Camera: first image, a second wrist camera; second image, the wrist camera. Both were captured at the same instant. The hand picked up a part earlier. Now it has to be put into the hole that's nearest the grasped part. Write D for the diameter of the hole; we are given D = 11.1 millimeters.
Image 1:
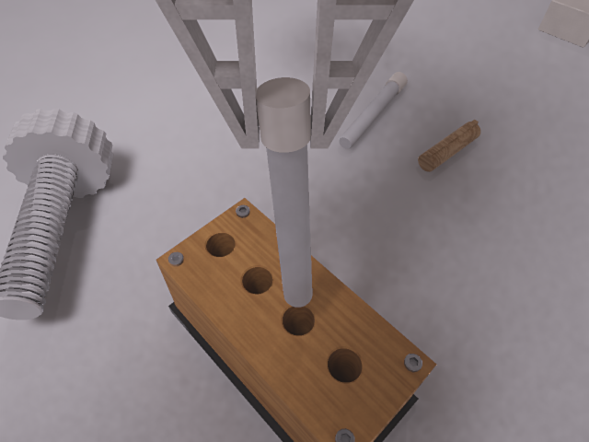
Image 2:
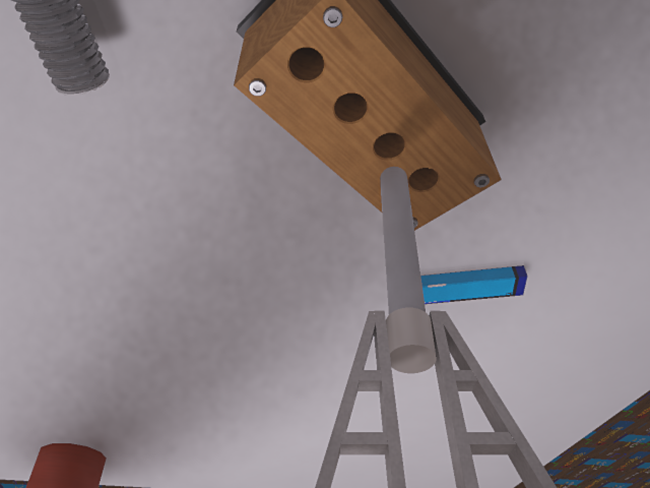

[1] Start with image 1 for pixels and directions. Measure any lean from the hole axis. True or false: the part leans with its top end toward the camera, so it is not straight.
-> False

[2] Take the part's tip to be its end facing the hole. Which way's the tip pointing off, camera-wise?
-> Toward the camera.

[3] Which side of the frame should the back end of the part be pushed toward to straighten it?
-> Right
